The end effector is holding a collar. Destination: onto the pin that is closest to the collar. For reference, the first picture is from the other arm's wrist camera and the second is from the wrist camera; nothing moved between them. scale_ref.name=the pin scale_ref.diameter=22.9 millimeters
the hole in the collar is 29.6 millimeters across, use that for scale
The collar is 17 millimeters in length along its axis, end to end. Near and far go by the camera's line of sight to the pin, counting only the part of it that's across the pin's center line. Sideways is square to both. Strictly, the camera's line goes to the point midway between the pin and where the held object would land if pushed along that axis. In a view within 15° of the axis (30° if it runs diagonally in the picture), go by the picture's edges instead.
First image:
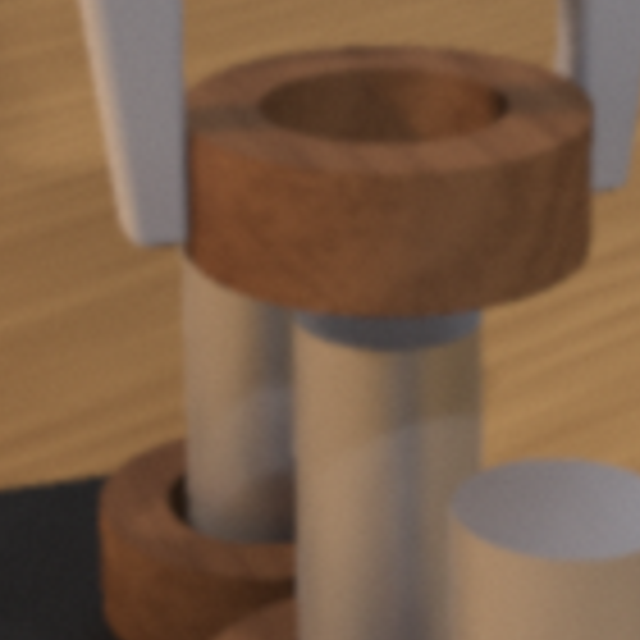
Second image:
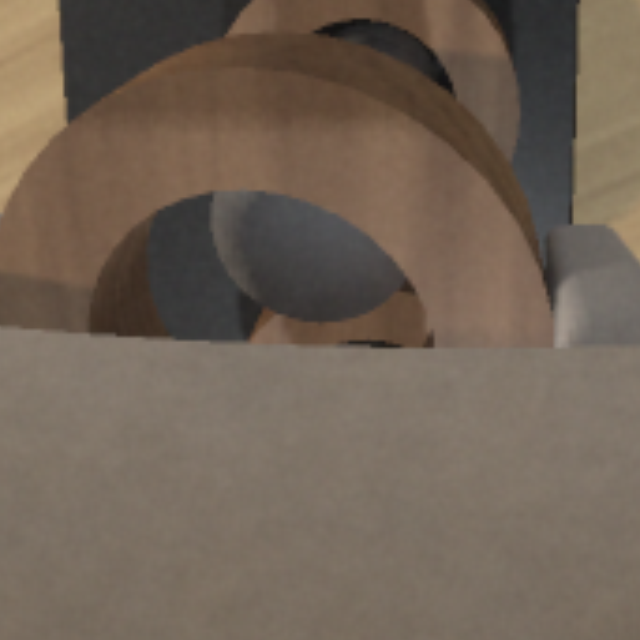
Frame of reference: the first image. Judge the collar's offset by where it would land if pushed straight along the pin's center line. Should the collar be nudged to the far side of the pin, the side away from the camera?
Yes
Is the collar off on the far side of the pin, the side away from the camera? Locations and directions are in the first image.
No
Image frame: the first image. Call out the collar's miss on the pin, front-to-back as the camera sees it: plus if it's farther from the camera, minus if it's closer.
-1.8 mm
